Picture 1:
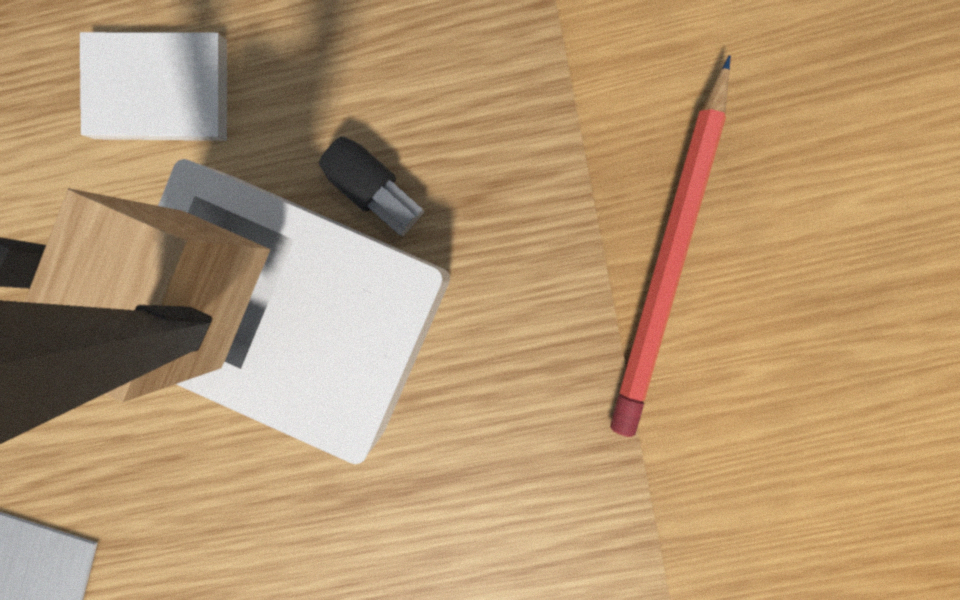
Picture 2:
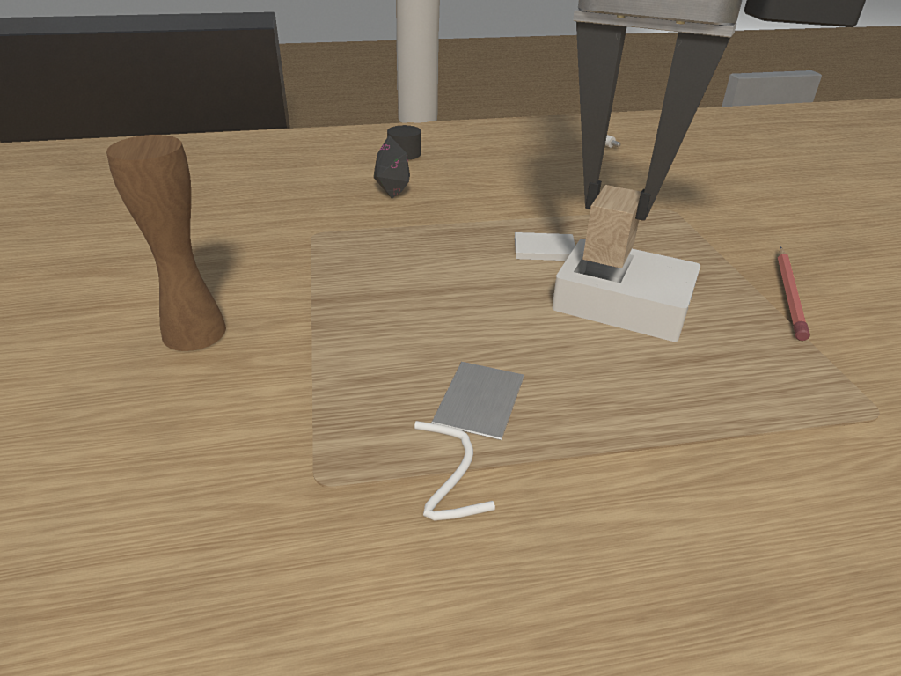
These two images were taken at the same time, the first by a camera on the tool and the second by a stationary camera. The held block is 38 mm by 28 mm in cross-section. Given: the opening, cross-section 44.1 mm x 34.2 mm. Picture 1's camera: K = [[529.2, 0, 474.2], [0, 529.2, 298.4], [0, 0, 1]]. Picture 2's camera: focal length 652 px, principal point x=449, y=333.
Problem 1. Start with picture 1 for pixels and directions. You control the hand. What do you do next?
It's lined up and straight, so slide it straight in.
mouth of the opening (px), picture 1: x=217, y=283
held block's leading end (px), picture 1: x=202, y=289
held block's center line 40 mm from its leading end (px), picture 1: x=100, y=295
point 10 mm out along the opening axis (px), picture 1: x=199, y=283
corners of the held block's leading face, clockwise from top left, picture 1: x=183, y=210, x=270, y=249, x=222, y=368, x=136, y=329
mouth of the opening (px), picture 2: x=604, y=263
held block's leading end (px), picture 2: x=608, y=252
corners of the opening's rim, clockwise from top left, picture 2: x=589, y=245, x=634, y=255, x=620, y=283, x=573, y=271
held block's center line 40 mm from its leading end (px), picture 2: x=618, y=200
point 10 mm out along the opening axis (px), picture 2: x=606, y=251
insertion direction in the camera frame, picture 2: [-0.02, 0.81, 0.59]
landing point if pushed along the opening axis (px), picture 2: x=606, y=264
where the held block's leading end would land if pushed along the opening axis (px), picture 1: x=221, y=288
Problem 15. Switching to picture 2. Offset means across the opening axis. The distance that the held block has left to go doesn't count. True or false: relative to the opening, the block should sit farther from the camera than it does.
True
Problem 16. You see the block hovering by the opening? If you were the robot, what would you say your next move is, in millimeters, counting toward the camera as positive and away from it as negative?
-1.5 mm
